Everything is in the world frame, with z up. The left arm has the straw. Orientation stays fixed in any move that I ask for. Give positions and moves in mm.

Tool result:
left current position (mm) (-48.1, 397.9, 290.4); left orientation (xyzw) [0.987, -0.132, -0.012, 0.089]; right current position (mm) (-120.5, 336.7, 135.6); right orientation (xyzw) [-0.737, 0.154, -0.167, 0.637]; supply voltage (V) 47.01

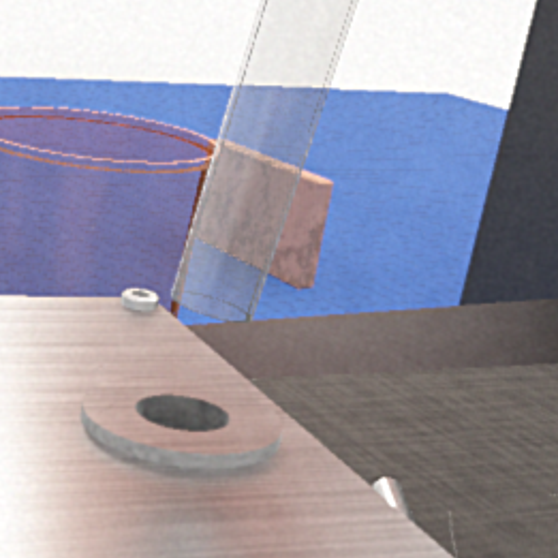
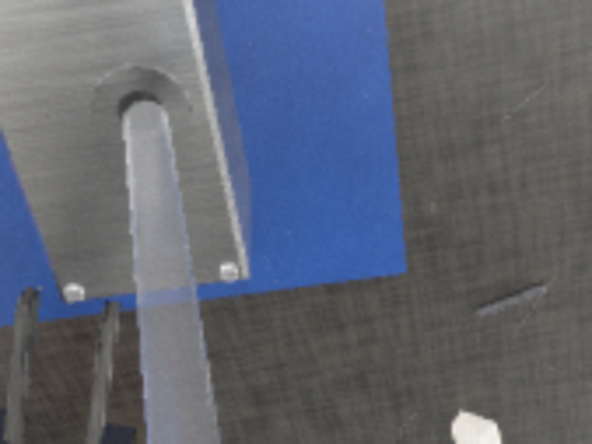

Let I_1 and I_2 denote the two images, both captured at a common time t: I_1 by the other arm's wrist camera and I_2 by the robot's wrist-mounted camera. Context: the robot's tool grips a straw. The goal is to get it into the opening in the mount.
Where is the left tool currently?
(-48.1, 397.9, 290.4)
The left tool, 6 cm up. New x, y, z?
(-48.1, 397.9, 350.4)
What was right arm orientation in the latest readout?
[-0.737, 0.154, -0.167, 0.637]
